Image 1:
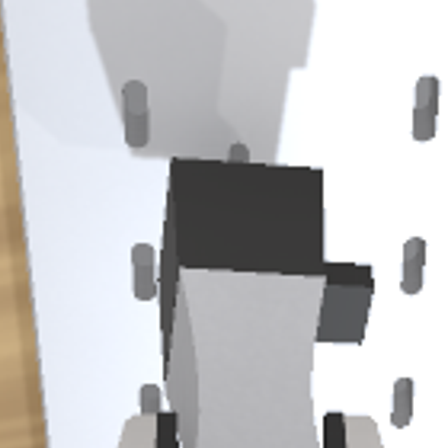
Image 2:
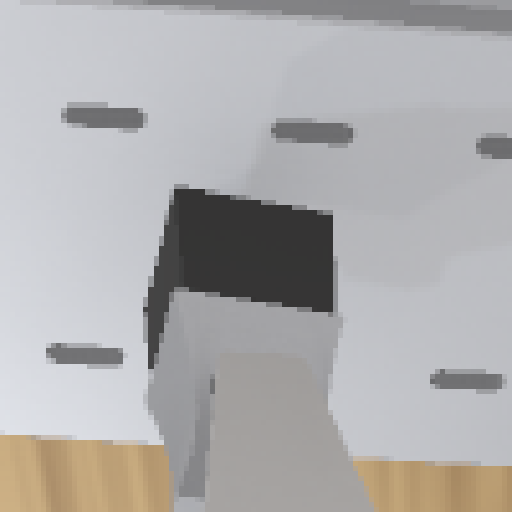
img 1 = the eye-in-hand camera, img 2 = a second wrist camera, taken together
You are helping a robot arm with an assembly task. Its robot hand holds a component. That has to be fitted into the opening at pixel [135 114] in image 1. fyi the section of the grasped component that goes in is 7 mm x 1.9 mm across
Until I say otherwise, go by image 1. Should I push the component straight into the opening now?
No. Turn the component 7 degrees anticlockwise, as seen from its back end. Shift the component 0.9 cm to the left and 0.6 cm nearer to the camera. Then push it straight in.
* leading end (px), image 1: (235, 169)
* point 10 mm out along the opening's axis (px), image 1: (133, 184)
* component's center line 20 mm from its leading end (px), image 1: (242, 319)
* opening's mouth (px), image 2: (313, 132)
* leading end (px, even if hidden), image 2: (233, 213)
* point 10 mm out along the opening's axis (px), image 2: (322, 192)
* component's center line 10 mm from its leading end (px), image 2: (237, 275)
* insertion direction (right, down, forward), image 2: [0.04, -0.54, 0.84]
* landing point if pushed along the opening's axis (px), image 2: (233, 212)
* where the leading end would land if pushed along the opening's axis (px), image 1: (235, 168)

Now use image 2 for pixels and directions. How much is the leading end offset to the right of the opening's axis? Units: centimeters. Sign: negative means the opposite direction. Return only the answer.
-0.8

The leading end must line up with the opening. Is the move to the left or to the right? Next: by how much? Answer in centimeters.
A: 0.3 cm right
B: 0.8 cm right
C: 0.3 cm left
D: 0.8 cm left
B
